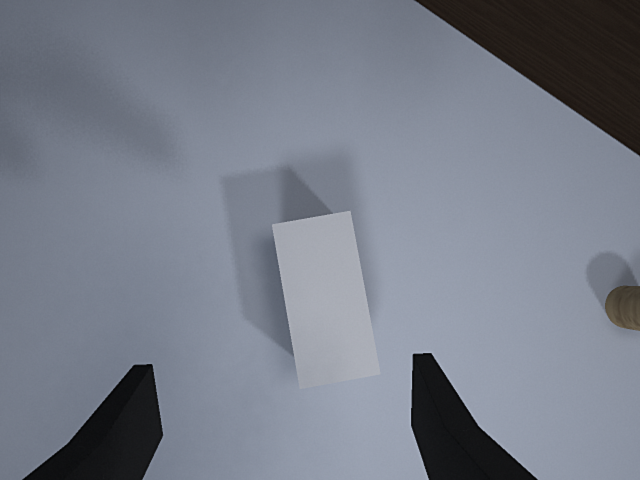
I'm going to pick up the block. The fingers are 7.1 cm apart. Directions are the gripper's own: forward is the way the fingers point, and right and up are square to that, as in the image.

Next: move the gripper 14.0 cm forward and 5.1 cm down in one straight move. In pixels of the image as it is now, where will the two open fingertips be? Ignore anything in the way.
(245, 331) and (359, 327)

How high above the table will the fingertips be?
4.1 cm

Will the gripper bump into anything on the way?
Yes.

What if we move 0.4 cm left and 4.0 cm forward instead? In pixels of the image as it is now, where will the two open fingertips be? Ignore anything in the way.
(184, 333) and (376, 325)
